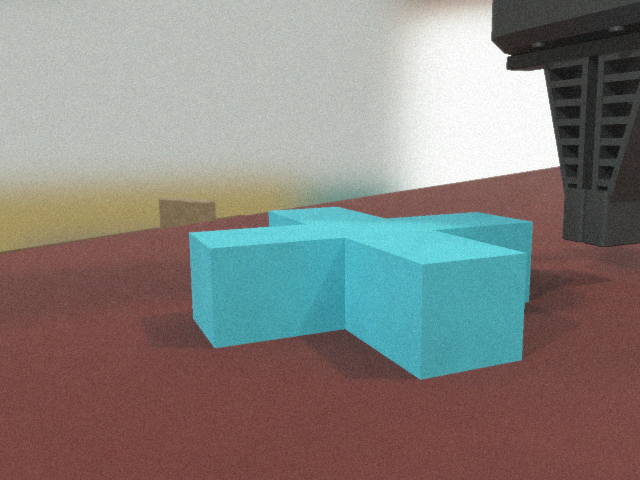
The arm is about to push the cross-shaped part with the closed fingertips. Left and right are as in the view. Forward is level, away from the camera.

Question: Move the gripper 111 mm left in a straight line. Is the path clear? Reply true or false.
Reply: false
